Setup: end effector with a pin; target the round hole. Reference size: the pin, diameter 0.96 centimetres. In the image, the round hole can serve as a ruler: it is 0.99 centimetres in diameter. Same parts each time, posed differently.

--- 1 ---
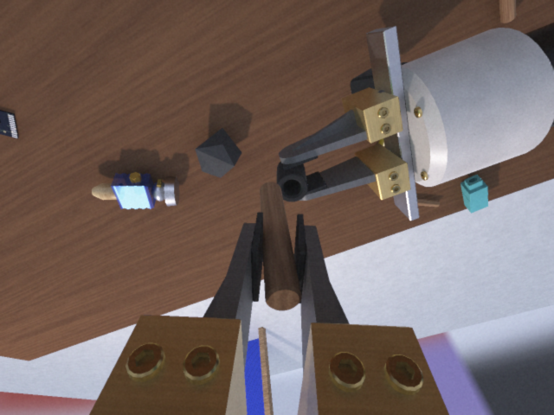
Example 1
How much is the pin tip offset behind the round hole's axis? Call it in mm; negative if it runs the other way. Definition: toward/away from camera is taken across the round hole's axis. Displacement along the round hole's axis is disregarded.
-11
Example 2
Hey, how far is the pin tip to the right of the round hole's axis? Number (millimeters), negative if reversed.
-10
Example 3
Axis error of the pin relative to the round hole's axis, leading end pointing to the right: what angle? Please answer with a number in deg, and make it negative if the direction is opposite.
-5
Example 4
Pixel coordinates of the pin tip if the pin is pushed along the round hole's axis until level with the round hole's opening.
(271, 169)

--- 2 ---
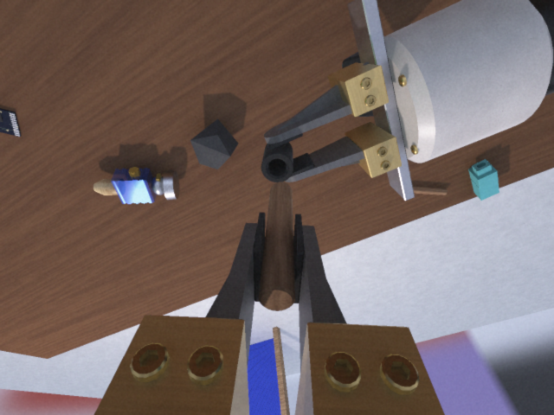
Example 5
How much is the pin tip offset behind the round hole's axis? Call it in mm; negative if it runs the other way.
0
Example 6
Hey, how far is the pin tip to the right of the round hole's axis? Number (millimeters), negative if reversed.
+3
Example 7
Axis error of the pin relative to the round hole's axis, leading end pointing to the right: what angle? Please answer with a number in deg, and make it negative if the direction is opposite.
0
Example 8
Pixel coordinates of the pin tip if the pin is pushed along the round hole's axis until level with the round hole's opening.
(282, 168)

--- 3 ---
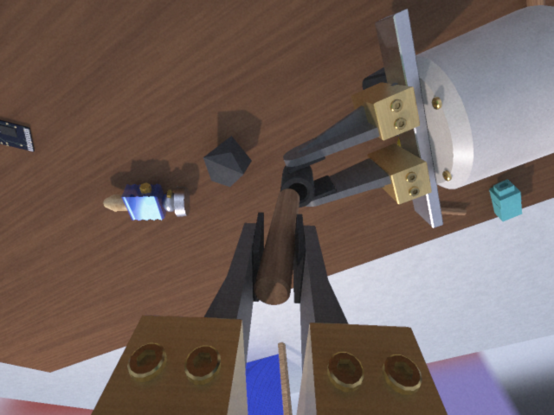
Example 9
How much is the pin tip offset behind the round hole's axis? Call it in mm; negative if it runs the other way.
-3
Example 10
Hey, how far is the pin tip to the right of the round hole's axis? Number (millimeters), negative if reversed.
-4
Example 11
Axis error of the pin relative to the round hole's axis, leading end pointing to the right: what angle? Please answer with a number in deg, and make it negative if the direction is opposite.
+3
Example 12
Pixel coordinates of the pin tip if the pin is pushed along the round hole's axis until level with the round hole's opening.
(289, 187)

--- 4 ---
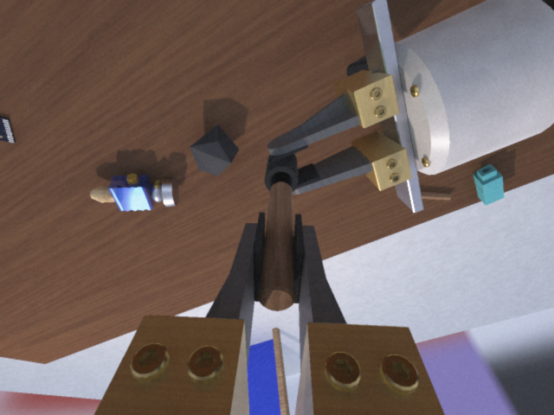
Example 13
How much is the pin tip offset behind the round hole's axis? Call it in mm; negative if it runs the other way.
-3
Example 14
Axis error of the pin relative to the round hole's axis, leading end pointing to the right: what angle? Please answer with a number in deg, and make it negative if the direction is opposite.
0
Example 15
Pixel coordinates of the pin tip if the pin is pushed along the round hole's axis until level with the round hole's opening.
(281, 176)

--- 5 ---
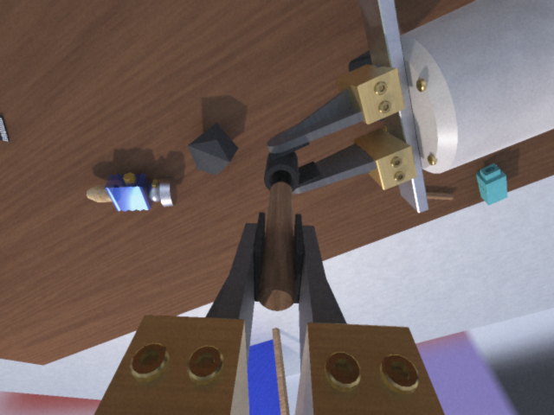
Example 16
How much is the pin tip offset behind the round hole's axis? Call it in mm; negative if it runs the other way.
0
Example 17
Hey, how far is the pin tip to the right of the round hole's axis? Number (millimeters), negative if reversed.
0
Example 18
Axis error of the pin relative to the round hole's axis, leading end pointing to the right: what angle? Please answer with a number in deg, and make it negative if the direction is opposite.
0
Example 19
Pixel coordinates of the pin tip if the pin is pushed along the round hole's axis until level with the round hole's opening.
(281, 180)
